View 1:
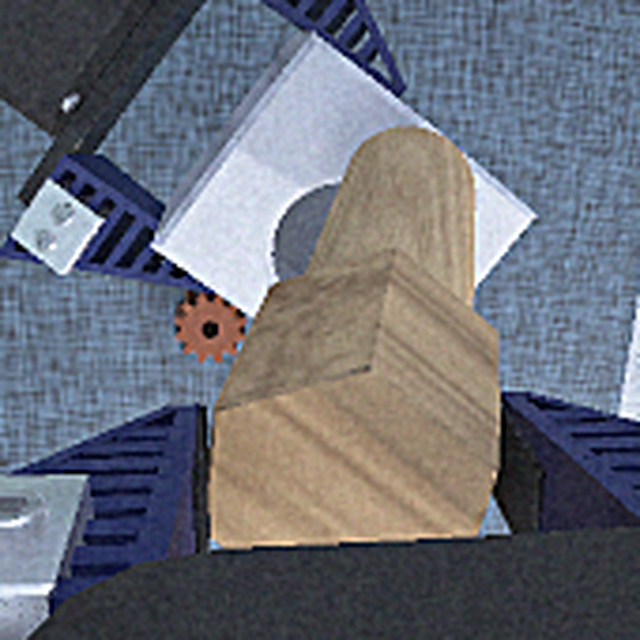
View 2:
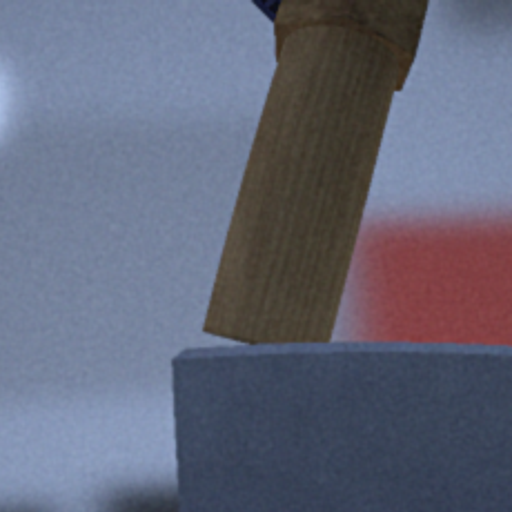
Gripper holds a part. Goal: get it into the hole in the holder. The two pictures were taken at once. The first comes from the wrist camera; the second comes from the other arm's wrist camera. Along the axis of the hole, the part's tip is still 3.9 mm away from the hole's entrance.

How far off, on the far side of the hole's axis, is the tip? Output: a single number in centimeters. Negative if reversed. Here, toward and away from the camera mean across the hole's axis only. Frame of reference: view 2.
0.01
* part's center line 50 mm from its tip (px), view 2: x=320, y=130

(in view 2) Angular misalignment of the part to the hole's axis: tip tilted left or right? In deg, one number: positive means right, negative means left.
-16
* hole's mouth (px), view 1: x=343, y=254
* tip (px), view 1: x=409, y=188
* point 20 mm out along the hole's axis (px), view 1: x=354, y=279

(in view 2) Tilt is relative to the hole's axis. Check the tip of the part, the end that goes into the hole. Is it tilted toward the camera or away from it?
Away from it

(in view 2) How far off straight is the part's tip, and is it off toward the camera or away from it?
3°, away from the camera
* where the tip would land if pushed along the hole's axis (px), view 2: x=264, y=363
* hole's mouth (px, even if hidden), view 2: x=358, y=361
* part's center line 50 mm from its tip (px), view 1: x=387, y=296
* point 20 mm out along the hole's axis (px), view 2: x=353, y=267
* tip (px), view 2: x=263, y=345
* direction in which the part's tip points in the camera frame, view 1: [0.24, -0.58, 0.78]
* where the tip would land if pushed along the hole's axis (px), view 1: x=406, y=185
